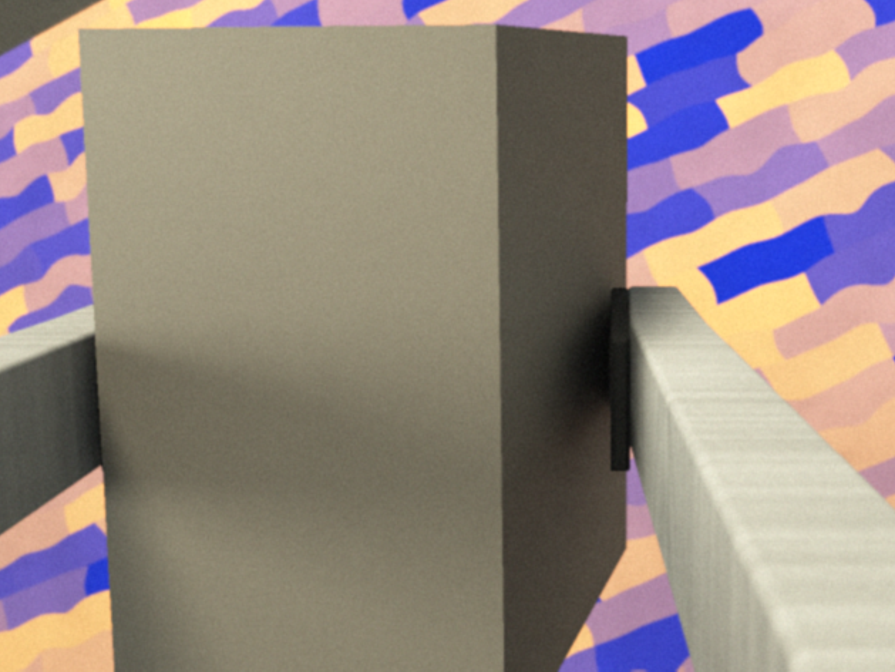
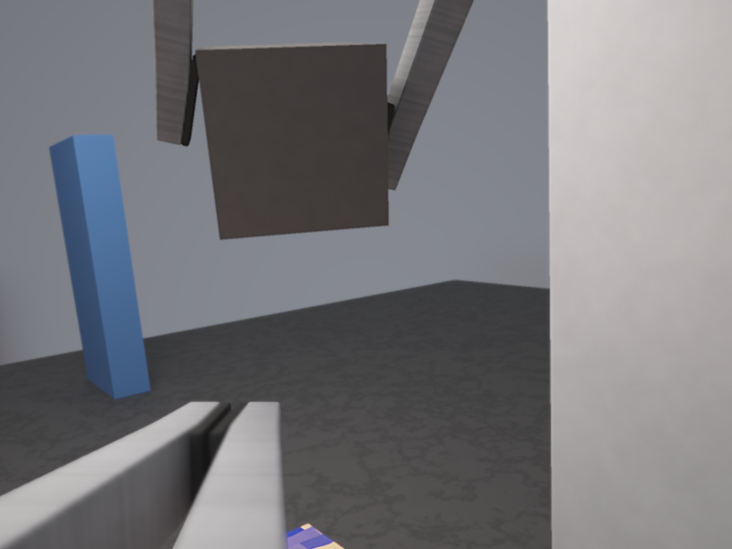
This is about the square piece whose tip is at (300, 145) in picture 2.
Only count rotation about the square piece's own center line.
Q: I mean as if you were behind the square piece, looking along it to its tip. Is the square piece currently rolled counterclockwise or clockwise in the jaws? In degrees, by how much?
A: clockwise, 16 degrees

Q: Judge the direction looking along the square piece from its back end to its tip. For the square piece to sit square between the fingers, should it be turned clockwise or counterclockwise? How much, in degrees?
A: counterclockwise, 16 degrees

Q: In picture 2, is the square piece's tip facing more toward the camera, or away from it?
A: toward
